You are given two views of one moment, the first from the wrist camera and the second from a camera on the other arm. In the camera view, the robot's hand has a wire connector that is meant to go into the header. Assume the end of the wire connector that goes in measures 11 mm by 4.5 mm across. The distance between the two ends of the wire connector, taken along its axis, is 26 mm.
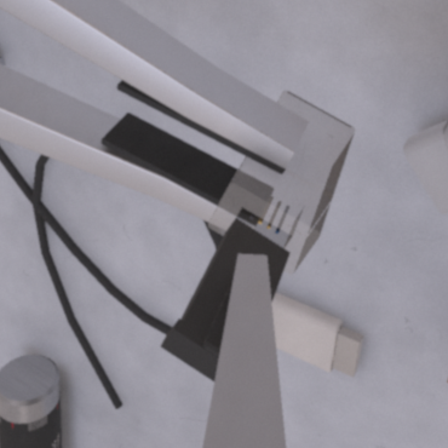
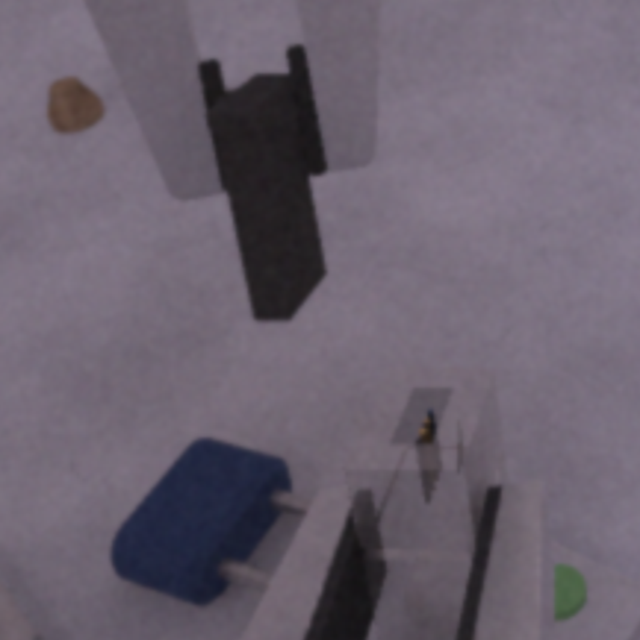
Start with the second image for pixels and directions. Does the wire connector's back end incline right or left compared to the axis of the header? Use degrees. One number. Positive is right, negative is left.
0

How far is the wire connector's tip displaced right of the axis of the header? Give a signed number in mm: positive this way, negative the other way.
-12.5

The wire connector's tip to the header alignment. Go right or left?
Right

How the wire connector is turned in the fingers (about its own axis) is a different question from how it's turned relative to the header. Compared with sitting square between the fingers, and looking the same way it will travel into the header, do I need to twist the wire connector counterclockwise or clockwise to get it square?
counterclockwise

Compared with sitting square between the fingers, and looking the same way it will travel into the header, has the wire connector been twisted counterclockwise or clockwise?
clockwise

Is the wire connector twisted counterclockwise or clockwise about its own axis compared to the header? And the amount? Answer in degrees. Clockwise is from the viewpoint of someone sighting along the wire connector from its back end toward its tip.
Clockwise, 4°

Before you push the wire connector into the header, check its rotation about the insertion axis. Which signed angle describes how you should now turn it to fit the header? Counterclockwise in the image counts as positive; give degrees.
+4°

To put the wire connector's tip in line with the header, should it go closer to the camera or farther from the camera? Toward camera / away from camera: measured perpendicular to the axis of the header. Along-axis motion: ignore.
Closer

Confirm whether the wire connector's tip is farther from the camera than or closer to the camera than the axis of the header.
Farther
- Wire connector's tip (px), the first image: [257, 241]
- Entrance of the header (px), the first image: [262, 229]
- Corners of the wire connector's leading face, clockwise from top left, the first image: [236, 216], [290, 251], [278, 266], [225, 231]
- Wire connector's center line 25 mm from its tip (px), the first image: [206, 356]
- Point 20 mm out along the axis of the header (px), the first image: [230, 299]
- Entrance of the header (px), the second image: [422, 415]
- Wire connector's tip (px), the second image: [292, 298]
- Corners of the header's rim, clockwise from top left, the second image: [413, 387], [454, 387], [432, 445], [388, 445]
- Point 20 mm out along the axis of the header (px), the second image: [398, 271]
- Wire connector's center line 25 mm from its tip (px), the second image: [253, 101]
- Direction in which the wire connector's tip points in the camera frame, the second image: [0.09, 0.93, 0.35]
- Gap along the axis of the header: 17.3 mm
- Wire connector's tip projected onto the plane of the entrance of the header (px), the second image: [317, 420]
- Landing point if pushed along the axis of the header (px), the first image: [283, 184]
